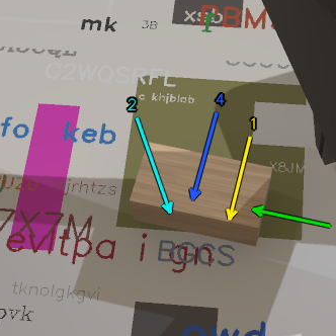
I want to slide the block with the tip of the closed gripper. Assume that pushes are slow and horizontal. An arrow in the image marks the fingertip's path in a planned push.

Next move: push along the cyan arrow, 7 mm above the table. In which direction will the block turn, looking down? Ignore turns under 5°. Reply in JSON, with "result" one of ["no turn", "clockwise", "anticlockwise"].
{"result": "anticlockwise"}
